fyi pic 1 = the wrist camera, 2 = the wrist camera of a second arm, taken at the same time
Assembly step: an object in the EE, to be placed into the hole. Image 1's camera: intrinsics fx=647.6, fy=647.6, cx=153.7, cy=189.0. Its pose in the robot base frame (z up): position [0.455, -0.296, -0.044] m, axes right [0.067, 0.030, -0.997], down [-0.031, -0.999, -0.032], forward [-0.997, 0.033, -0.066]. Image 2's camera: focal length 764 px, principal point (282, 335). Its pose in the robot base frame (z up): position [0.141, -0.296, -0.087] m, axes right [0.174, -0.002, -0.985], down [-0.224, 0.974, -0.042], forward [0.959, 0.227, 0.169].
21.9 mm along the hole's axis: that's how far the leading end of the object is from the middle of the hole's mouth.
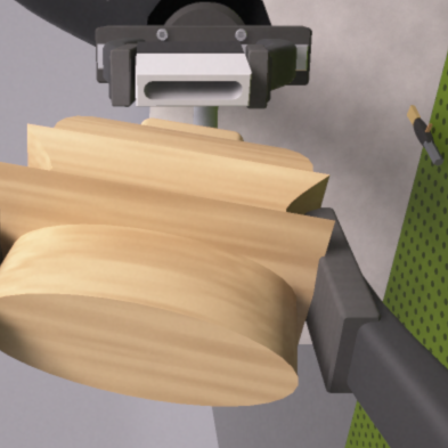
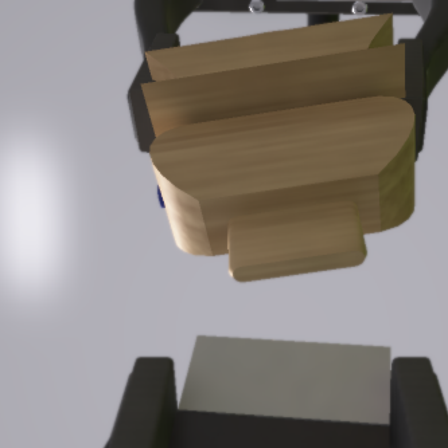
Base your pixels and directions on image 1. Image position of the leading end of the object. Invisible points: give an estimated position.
(192, 131)
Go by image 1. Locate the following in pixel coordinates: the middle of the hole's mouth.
(193, 90)
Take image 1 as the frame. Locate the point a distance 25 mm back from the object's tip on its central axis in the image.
(179, 178)
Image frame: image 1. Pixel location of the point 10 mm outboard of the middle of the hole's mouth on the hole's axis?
(195, 104)
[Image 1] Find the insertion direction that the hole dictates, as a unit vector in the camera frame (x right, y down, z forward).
[0.00, -0.52, 0.86]
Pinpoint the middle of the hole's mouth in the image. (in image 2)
(293, 359)
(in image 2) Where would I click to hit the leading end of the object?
(298, 266)
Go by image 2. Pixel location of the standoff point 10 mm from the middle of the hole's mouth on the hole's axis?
(299, 319)
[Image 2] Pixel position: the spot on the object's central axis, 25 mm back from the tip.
(289, 190)
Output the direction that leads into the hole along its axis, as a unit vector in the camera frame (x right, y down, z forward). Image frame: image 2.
[-0.11, 0.72, -0.69]
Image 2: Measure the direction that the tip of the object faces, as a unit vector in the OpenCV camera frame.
[0.07, 0.72, -0.69]
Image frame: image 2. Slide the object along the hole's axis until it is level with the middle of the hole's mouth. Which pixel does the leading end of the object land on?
(286, 348)
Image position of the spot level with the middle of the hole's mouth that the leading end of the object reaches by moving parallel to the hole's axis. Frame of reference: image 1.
(188, 98)
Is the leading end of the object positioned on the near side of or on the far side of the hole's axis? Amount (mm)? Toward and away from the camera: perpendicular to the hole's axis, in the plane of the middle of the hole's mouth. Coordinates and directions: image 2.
2.5 mm to the near side
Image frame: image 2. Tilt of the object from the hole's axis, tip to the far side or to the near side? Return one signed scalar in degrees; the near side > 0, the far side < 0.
1.0
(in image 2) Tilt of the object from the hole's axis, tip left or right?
Right
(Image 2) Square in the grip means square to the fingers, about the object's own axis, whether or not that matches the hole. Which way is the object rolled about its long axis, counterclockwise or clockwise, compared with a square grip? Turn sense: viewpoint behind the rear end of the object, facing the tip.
Clockwise
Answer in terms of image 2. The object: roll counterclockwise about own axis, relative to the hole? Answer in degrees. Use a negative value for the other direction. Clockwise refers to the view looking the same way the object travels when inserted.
-5.6
